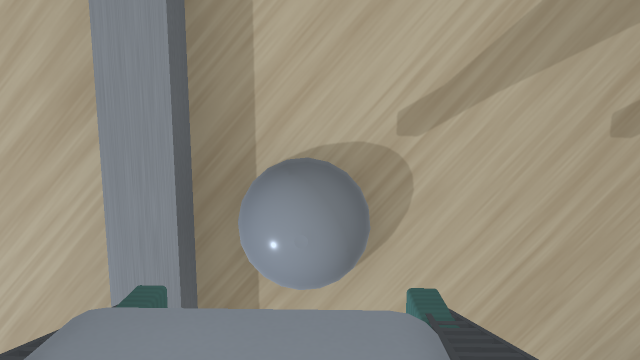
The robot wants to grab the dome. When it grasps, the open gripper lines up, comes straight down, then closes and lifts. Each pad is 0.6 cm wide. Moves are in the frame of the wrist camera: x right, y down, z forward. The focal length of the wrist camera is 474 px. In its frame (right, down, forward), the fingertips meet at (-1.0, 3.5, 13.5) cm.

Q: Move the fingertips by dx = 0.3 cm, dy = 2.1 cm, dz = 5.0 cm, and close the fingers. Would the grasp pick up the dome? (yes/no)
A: no
